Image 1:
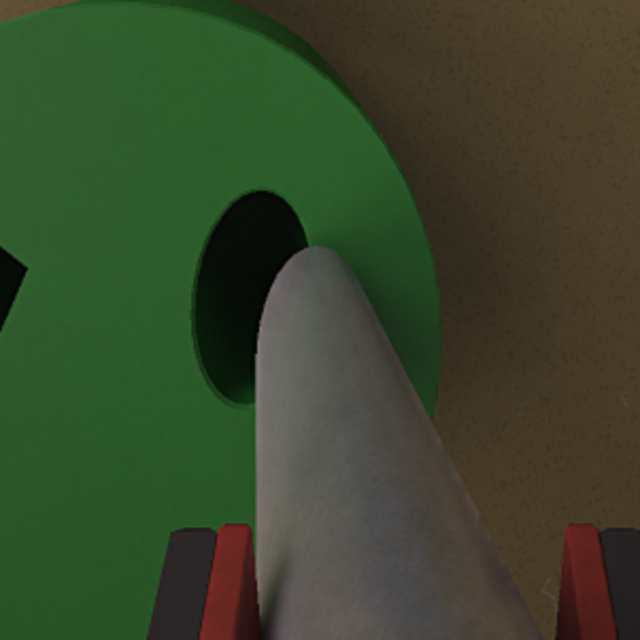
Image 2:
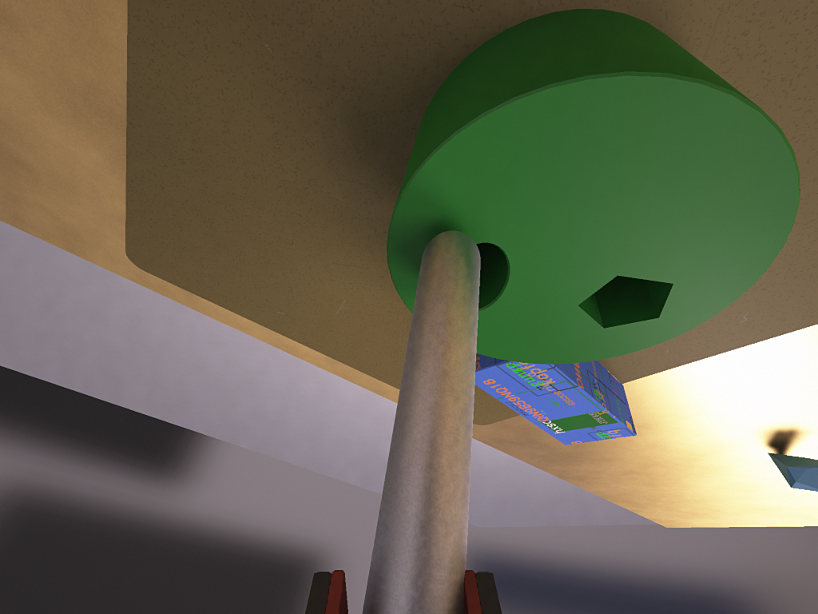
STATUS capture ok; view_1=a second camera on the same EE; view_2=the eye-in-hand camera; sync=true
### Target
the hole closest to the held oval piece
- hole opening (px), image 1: [254, 297]
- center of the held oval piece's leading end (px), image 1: [315, 357]
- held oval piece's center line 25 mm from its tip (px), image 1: [326, 409]
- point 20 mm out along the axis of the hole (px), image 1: [254, 348]
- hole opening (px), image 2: [477, 281]
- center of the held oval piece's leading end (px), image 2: [450, 267]
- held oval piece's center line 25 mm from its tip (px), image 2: [442, 336]
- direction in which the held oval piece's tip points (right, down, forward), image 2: [0.16, -0.83, 0.54]
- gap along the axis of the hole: 3.4 mm
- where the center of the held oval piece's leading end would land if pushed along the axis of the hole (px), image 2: [450, 259]
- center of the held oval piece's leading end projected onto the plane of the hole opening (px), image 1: [314, 348]
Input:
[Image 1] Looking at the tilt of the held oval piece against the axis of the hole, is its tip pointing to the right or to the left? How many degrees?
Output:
1° left
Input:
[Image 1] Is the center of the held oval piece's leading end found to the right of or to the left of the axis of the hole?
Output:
right
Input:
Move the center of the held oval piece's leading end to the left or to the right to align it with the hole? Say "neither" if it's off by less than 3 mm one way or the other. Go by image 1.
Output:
left
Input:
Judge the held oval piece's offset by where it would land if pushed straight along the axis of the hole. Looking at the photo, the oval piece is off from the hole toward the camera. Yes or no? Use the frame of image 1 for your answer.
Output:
No
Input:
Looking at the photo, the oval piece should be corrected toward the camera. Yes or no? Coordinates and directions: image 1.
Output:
Yes
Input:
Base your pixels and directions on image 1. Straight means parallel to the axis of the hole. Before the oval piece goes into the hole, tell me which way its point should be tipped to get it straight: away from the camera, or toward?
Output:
Toward
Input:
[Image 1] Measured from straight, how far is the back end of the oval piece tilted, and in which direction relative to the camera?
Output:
8°, toward the camera
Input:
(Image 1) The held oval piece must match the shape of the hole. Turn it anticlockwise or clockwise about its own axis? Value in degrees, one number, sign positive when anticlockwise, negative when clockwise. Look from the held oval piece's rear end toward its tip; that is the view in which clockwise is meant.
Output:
-3
